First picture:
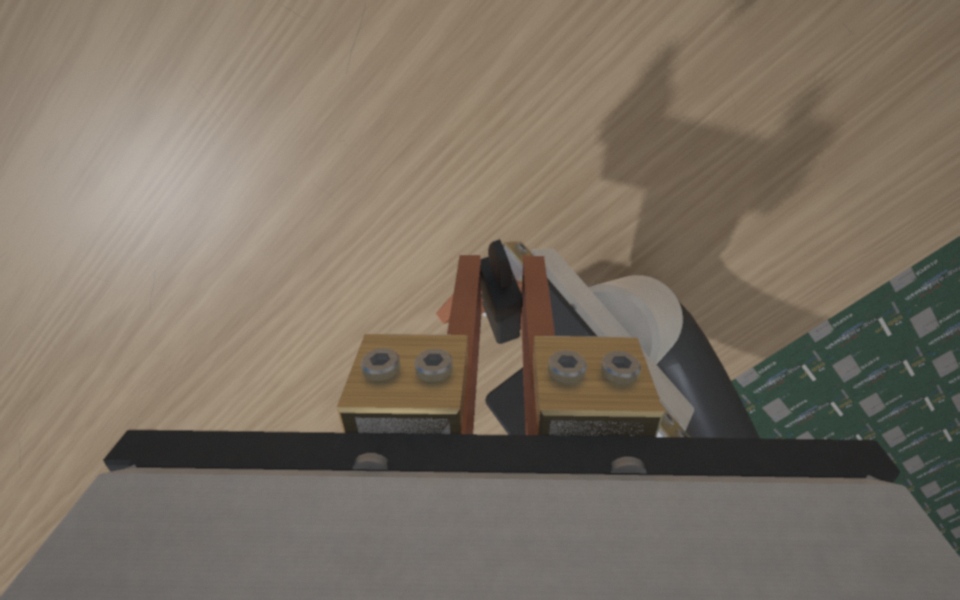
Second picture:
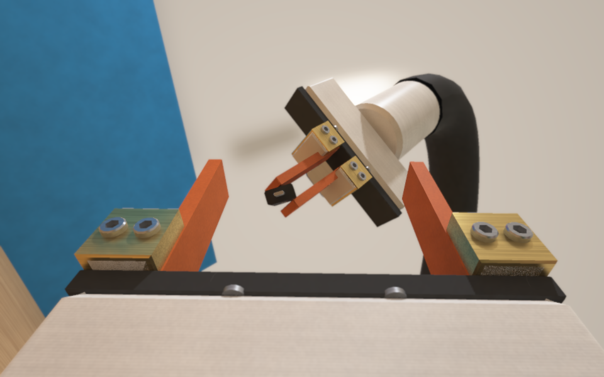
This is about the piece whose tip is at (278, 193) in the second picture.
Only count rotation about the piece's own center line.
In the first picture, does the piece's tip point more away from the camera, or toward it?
Away

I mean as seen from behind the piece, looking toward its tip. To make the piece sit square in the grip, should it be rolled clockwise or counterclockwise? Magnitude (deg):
20 degrees clockwise

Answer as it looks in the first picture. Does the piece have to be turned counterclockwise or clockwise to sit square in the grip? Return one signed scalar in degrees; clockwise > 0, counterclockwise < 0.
20
